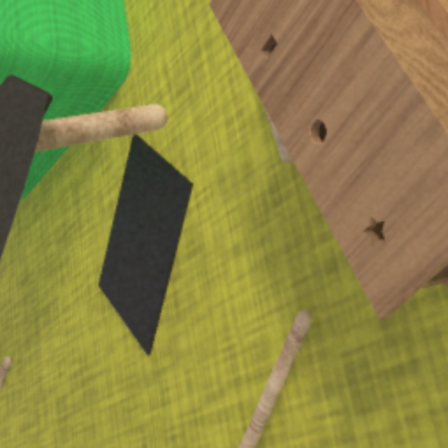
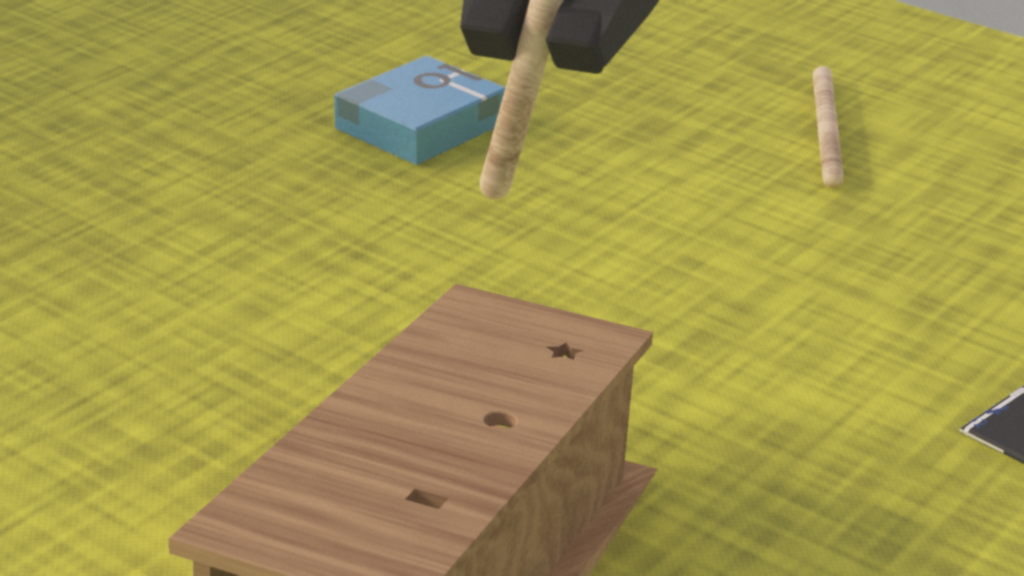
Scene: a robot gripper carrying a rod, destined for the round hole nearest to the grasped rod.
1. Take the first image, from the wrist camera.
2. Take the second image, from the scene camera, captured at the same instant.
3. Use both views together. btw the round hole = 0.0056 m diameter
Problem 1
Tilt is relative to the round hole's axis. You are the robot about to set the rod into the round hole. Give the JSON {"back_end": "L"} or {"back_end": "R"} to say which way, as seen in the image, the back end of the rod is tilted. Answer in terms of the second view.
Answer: {"back_end": "R"}
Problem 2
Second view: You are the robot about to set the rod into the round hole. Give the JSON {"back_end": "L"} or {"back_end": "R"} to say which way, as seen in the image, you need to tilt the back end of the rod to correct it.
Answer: {"back_end": "L"}
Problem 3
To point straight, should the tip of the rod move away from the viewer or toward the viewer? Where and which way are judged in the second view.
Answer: toward
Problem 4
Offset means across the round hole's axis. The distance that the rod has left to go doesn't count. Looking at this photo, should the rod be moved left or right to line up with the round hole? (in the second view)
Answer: It should be moved right.
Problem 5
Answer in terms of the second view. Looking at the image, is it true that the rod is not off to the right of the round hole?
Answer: Yes
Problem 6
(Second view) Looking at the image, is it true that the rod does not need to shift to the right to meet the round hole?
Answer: No
